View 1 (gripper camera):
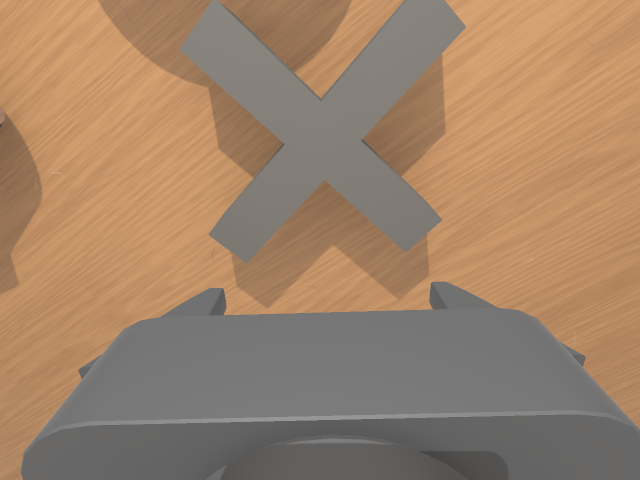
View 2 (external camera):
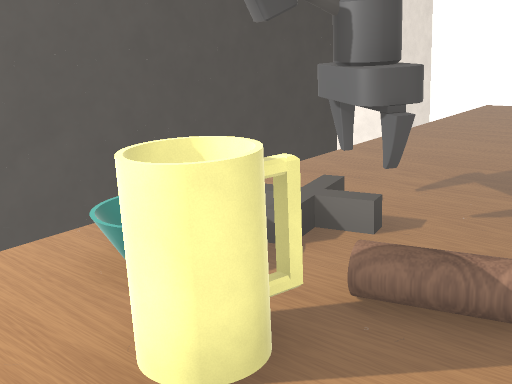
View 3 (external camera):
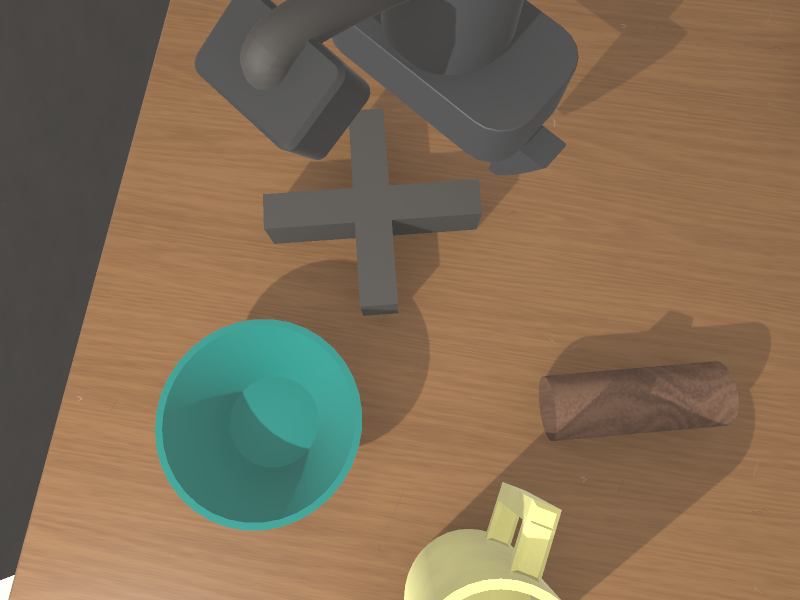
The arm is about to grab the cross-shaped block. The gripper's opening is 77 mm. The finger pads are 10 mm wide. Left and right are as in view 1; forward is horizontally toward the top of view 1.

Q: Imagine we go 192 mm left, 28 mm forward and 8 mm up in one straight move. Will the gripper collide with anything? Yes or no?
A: No
